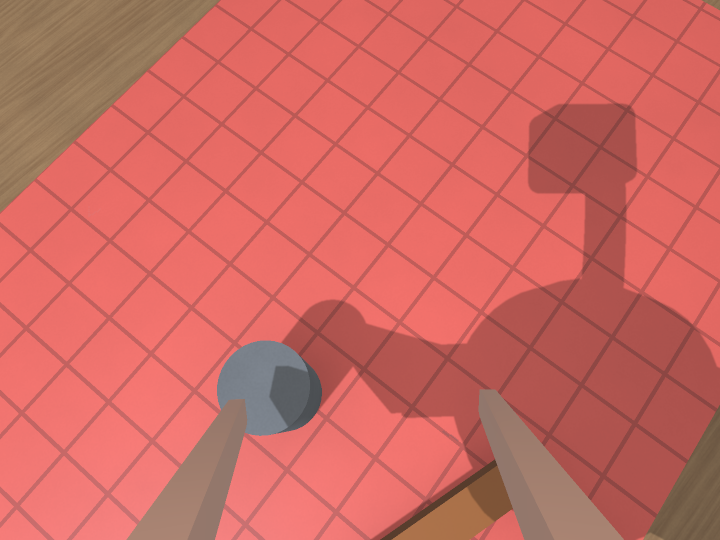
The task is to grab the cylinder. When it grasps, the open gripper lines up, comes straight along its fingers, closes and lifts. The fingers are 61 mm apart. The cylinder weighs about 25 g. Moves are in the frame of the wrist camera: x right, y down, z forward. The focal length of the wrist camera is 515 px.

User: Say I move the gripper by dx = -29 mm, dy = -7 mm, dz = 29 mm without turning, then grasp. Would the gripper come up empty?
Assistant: No

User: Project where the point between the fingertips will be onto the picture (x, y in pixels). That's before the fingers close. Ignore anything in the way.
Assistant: (269, 359)

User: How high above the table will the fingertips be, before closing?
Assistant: 39 mm

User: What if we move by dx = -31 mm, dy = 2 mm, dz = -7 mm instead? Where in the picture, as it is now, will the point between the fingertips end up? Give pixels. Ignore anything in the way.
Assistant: (237, 421)

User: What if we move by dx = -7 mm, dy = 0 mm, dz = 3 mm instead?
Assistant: (336, 402)
